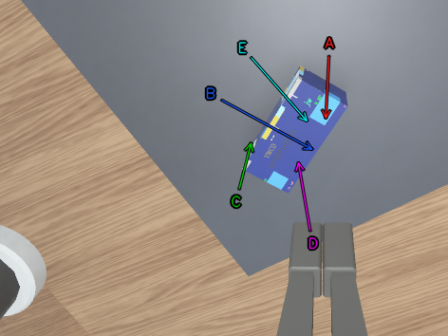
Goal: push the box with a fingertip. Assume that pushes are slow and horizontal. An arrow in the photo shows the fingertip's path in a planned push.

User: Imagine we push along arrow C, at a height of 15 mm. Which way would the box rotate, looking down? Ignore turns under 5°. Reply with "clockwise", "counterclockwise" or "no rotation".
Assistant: clockwise
